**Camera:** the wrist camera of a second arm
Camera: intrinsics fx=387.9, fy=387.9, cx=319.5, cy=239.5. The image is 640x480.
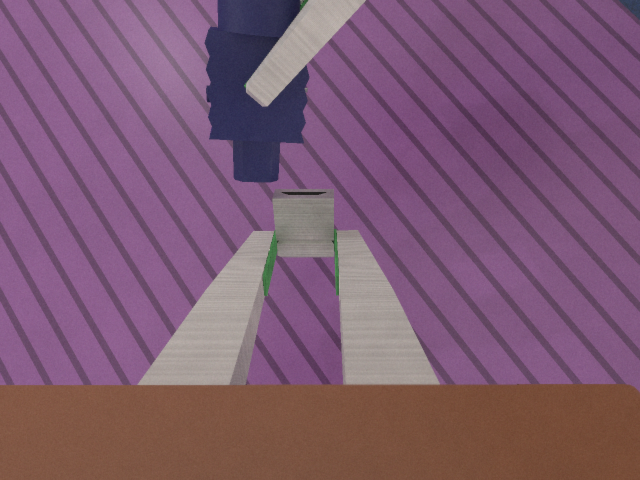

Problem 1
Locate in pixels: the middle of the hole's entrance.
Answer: (303, 193)
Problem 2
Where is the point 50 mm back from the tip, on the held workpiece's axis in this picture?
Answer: (259, 1)
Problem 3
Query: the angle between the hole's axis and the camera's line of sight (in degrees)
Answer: 64°
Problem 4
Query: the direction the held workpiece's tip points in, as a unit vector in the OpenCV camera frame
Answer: [-0.10, 0.85, 0.52]
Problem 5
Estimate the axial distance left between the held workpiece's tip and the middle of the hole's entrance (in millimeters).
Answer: 3.9 mm
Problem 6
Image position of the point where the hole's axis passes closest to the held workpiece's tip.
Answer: (303, 182)
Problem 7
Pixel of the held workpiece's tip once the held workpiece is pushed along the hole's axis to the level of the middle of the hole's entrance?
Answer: (257, 192)
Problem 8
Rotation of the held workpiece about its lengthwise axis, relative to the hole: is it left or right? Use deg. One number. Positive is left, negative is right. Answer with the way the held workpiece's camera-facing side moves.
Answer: -12
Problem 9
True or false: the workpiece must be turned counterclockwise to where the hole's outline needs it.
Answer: False
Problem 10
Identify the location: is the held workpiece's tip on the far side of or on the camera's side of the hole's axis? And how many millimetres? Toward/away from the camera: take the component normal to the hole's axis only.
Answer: Far side, 3.6 mm
